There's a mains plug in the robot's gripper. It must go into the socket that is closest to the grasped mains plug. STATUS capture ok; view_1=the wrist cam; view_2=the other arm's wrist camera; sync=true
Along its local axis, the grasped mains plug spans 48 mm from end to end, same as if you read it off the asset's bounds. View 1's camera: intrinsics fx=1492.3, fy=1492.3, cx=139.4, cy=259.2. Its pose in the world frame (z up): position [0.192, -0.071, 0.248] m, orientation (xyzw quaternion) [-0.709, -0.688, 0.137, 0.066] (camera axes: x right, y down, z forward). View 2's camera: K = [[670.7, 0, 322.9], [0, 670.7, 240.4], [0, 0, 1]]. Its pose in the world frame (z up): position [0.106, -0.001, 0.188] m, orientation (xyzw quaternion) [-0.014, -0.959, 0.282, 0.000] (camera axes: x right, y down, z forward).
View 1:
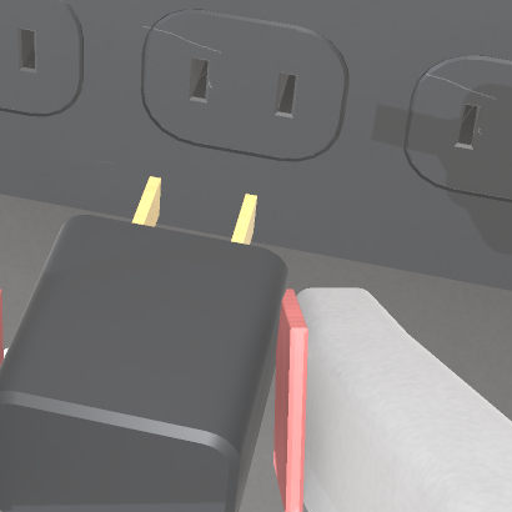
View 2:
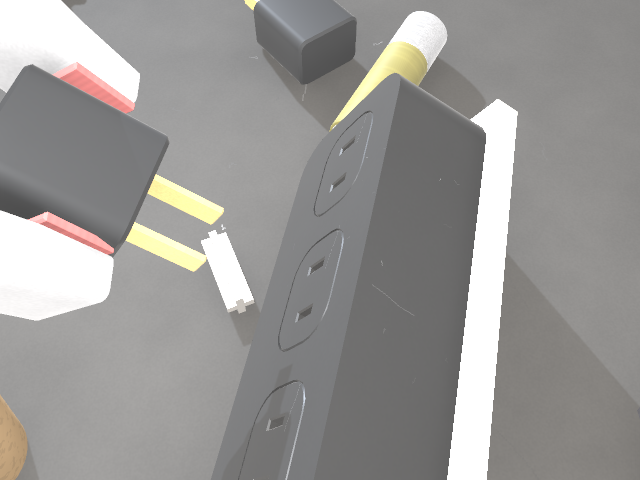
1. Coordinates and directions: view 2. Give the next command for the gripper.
It's lined up and straight, so push it straight in.
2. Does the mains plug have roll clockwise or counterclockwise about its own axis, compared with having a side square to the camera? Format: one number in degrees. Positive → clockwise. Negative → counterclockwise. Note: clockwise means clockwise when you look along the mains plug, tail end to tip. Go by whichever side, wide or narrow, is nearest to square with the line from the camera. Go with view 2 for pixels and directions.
-30
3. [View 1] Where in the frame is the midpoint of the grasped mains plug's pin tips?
(202, 202)
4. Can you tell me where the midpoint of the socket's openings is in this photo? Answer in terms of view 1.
(242, 87)
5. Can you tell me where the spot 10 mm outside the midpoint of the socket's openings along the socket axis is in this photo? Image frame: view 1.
(228, 129)
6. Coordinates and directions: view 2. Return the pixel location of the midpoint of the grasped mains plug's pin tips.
(210, 240)
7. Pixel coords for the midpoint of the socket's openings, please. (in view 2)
(310, 289)
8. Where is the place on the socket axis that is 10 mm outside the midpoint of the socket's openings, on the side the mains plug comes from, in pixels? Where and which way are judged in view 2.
(273, 271)
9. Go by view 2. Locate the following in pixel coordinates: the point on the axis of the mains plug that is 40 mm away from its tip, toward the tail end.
(31, 154)
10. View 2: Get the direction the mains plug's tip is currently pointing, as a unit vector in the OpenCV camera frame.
[0.84, 0.43, 0.34]
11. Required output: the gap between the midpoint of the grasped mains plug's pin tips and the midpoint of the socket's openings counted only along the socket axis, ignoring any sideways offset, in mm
26.2 mm
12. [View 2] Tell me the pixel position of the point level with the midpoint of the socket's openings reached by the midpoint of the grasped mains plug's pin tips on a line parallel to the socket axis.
(310, 288)
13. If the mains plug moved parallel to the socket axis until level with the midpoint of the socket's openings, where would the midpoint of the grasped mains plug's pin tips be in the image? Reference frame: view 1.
(241, 87)
